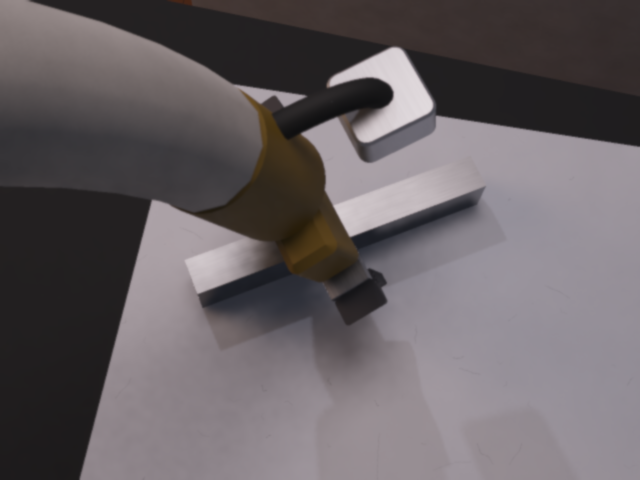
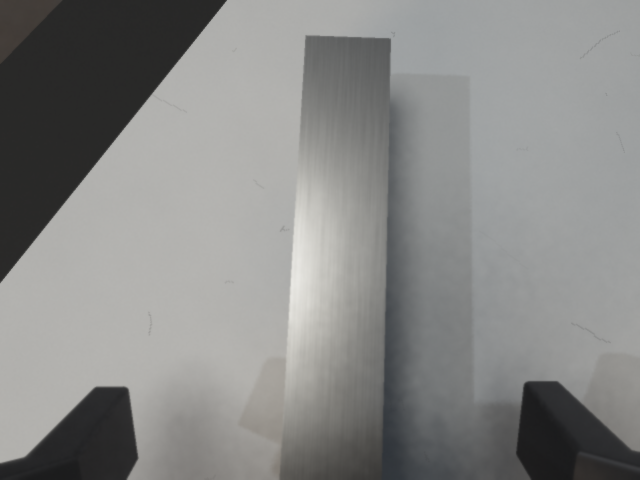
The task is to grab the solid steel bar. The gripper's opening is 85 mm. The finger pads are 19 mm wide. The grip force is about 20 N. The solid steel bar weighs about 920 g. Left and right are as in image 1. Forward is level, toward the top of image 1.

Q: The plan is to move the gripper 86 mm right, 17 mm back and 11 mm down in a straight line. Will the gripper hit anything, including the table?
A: Yes
